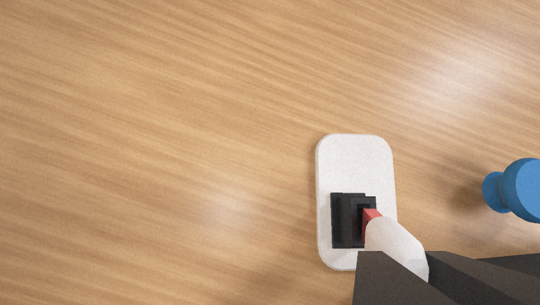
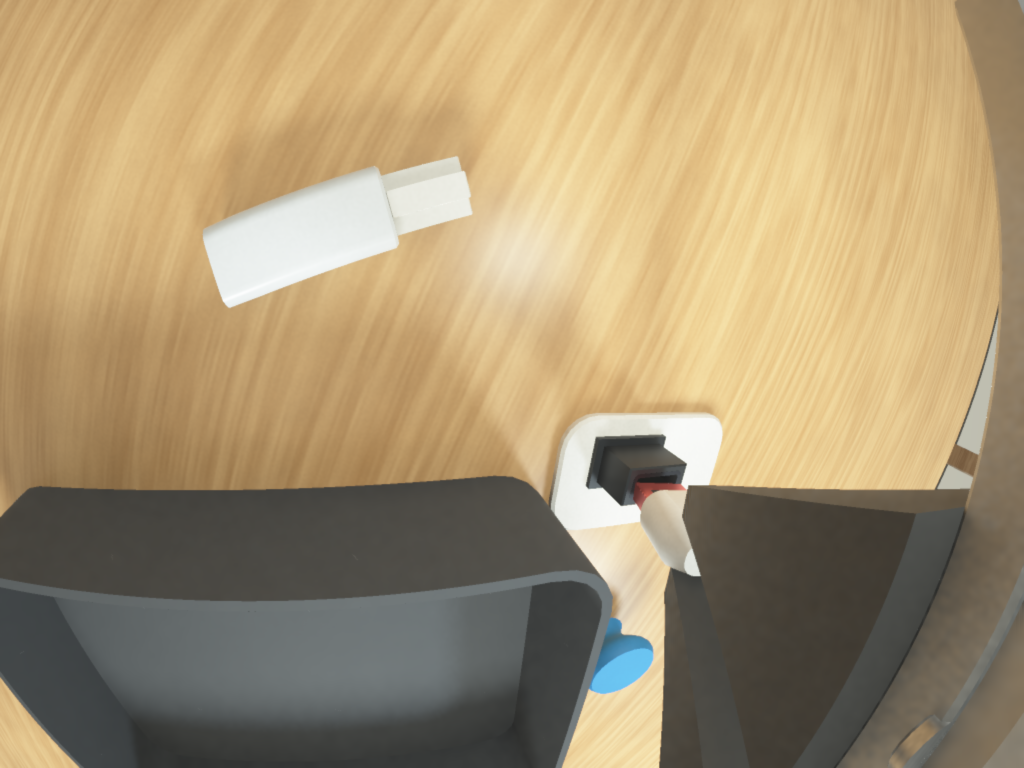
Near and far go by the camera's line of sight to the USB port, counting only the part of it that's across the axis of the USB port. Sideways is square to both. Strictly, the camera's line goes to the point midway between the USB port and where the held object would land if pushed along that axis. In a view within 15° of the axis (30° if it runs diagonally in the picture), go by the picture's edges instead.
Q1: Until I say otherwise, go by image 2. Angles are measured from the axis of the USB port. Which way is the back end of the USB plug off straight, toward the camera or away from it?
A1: Toward the camera, by 20°.
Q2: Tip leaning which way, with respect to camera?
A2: Away from the camera.
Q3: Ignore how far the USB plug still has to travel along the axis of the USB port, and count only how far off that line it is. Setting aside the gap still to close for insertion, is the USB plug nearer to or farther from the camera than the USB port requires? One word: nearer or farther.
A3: nearer
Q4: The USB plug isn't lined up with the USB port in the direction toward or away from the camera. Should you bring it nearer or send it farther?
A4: Farther
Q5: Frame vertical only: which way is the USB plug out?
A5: Toward the bottom
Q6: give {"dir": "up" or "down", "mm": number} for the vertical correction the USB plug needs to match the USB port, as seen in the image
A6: {"dir": "up", "mm": 0.9}
